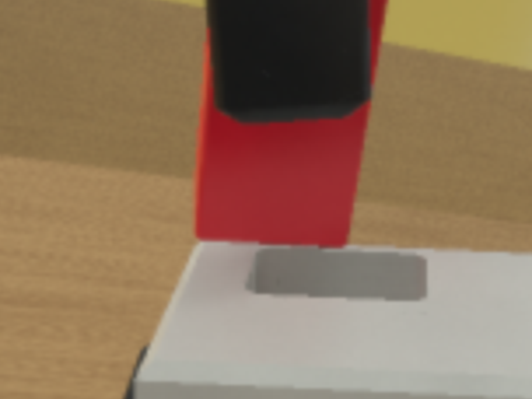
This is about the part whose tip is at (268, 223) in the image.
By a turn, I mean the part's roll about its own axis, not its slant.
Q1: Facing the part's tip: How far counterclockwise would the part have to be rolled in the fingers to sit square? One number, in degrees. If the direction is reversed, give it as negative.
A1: 1
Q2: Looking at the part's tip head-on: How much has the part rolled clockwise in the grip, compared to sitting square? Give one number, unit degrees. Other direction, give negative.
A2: 1
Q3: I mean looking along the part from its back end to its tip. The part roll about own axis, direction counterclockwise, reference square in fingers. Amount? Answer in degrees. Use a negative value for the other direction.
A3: 1
